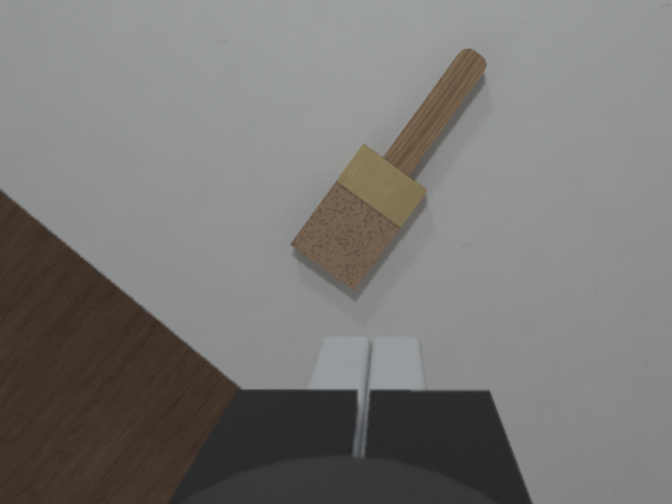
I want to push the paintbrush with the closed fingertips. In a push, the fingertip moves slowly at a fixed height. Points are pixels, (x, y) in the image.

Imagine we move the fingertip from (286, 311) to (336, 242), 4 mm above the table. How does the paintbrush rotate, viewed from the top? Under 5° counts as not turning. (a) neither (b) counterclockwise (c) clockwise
a
